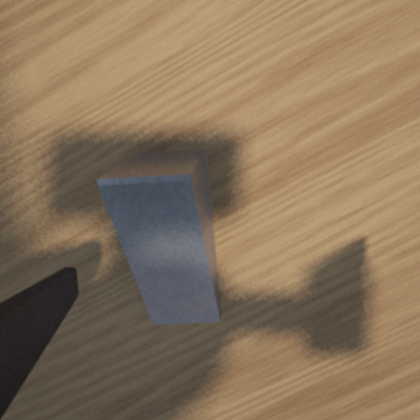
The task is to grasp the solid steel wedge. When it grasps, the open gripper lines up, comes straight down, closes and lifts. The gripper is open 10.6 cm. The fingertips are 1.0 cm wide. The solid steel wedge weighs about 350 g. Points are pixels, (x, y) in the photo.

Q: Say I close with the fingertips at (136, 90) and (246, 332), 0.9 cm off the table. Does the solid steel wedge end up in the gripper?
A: No
